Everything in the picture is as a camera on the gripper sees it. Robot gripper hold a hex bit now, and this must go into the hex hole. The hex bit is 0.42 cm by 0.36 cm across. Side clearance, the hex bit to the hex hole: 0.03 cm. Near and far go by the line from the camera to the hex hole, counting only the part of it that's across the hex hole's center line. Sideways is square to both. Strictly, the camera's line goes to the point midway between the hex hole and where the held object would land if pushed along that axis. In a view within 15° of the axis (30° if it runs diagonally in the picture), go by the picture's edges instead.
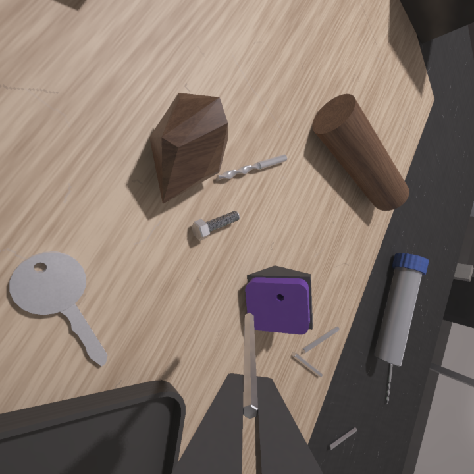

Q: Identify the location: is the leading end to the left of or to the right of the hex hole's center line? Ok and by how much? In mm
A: left, 9.0 mm

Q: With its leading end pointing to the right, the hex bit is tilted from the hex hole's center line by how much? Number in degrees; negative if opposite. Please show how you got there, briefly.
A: Leading end at (249, 317)
30 mm back along its center line: (249, 363)
If it were straight, that would be at (221, 363)
The difference has a component of 25.0 px to the right
At about 3.29 px/mm, that's 25.0 / 3.29 = 7.6 mm
Its tail end leans asin(7.6 / 30) = 15° that way, so its leading end points to the left
So: -15

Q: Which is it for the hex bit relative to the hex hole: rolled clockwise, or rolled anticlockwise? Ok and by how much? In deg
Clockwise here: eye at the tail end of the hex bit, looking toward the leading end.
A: Unclear from this view: probably between 15° clockwise and 21° anticlockwise. I'd look again from closer, or from another side.

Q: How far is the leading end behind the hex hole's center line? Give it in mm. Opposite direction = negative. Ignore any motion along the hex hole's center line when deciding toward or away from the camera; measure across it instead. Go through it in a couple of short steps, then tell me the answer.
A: Leading end at (249, 317), hex hole at (280, 297)
Gap along the axis ≈ 44.8 mm
Pushed straight in, it lands at (271, 279)
Its miss has a component of 11.7 px toward the viewer
Scale that way ≈ 1.57 px/mm
Offset = 11.7 / 1.57 = 7.5 mm
So: -7.5

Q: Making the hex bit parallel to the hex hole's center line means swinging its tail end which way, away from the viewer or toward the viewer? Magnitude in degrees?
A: away, 9°

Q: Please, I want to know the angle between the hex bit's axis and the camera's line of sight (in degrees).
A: 27°

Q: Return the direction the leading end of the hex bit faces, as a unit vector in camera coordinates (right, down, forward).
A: [0.03, -0.18, 0.98]

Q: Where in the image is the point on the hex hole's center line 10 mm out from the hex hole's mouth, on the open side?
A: (276, 305)

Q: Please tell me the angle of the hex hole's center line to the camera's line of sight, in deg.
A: 27°
